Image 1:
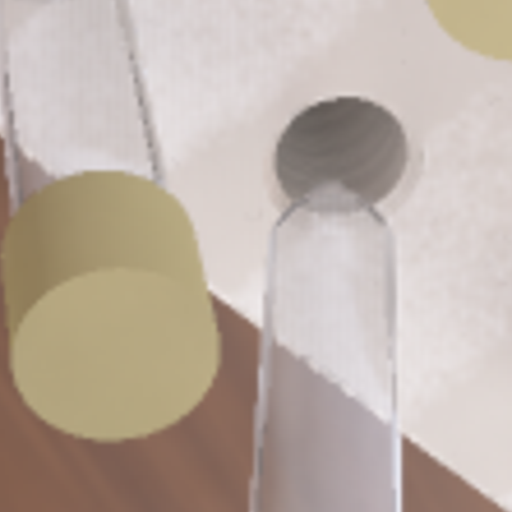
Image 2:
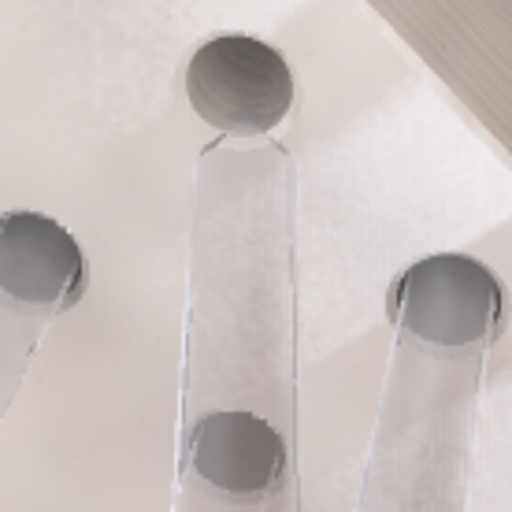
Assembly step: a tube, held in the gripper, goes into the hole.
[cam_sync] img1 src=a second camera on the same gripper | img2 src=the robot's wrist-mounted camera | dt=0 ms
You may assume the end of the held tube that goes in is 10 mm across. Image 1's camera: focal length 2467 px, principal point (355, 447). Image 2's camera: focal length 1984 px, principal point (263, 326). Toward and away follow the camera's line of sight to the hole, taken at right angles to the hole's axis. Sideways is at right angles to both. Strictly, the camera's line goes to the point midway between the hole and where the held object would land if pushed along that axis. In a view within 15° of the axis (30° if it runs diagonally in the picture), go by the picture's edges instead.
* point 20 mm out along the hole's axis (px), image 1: (386, 295)
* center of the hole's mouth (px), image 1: (343, 164)
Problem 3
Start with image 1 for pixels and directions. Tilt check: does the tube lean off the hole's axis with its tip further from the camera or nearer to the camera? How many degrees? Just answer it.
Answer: further, 5°
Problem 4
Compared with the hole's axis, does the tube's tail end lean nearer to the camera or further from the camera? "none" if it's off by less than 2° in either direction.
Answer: nearer
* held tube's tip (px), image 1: (332, 194)
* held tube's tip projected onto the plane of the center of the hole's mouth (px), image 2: (256, 103)
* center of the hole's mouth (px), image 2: (237, 90)
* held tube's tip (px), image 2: (244, 131)
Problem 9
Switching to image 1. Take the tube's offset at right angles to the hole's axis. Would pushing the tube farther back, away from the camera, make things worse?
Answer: No
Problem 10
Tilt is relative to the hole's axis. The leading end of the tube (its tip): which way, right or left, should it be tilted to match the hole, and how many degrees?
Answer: Left, 9°
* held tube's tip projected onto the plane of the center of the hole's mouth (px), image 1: (319, 153)
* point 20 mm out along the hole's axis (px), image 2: (198, 179)
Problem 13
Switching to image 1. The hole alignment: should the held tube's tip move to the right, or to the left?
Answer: right
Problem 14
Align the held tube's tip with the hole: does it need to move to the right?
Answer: yes
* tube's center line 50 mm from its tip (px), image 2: (239, 436)
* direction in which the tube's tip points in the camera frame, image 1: [0.00, -0.57, 0.82]
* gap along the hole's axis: 7 mm
